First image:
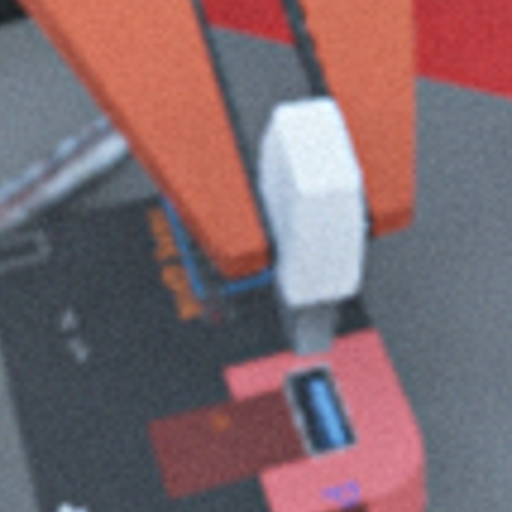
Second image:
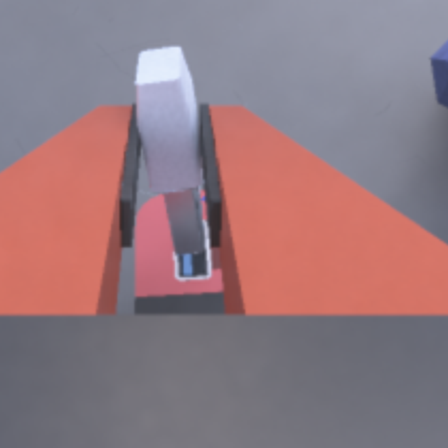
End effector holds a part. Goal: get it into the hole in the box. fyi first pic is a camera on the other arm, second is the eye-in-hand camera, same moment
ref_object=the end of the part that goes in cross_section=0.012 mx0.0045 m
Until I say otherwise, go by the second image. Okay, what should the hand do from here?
Tilt the part's back end 6° right and 9° closer to the camera, pivoting on its tip. Move the part 6.0 mm farther from the camera. Then slide it straight in.
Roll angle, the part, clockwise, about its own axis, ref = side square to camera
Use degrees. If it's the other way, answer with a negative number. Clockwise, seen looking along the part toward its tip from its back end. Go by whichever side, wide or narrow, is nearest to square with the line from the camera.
6
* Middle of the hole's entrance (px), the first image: (320, 409)
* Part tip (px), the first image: (300, 313)
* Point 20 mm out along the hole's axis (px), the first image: (306, 291)
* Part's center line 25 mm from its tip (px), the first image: (314, 174)
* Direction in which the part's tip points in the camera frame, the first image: [-0.10, 0.59, 0.80]
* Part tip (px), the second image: (189, 231)
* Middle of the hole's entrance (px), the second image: (191, 248)
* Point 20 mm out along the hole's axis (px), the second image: (186, 158)
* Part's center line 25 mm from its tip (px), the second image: (164, 92)
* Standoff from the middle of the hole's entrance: 10.2 mm
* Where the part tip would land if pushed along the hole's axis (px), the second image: (192, 275)
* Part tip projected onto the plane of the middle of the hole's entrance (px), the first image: (307, 371)
